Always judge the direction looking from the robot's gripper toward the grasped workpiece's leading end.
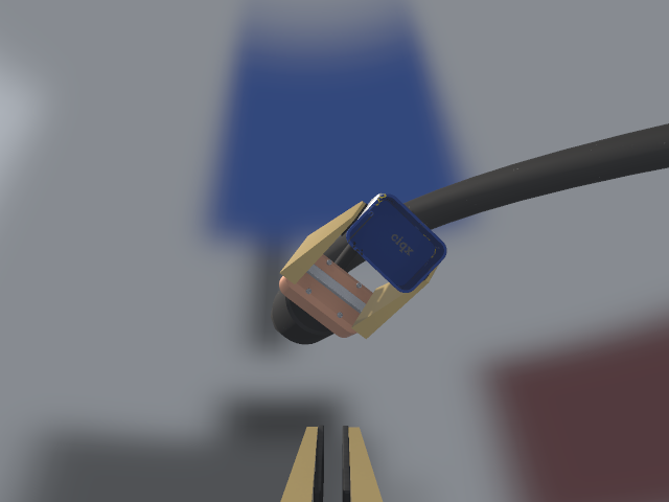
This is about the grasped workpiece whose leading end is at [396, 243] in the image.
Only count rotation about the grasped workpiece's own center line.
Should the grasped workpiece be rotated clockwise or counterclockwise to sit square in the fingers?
clockwise
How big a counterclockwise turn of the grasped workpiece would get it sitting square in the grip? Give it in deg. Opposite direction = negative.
-6
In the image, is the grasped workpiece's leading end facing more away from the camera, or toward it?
toward
